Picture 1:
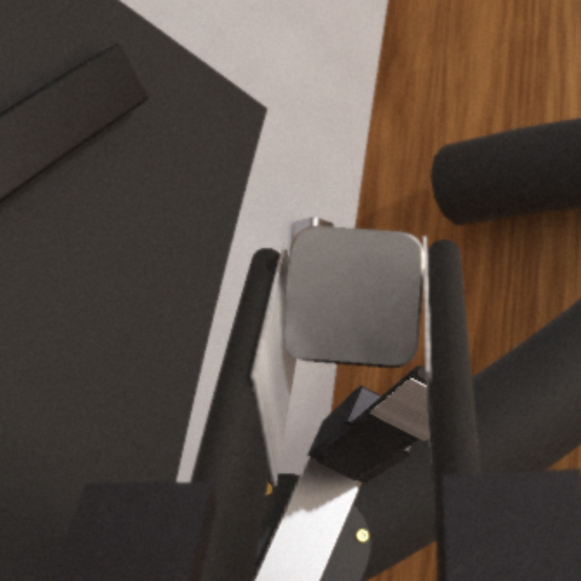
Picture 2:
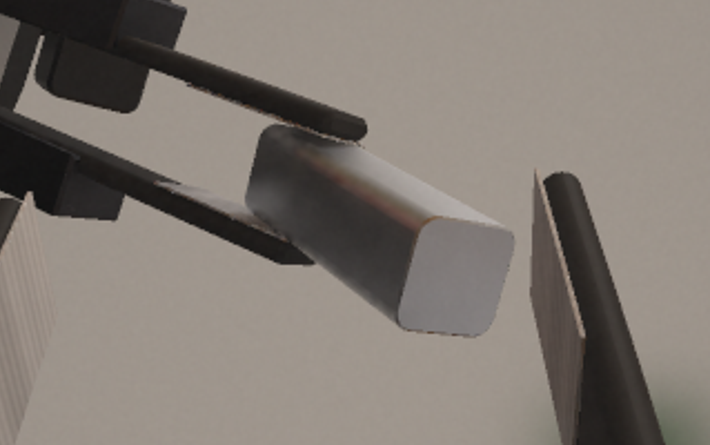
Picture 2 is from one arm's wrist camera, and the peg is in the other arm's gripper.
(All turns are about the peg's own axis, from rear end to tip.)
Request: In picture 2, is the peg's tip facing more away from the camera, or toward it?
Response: Toward
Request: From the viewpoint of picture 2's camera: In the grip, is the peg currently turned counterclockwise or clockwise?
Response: Counterclockwise
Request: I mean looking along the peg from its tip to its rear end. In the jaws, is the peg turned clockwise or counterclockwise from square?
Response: Counterclockwise
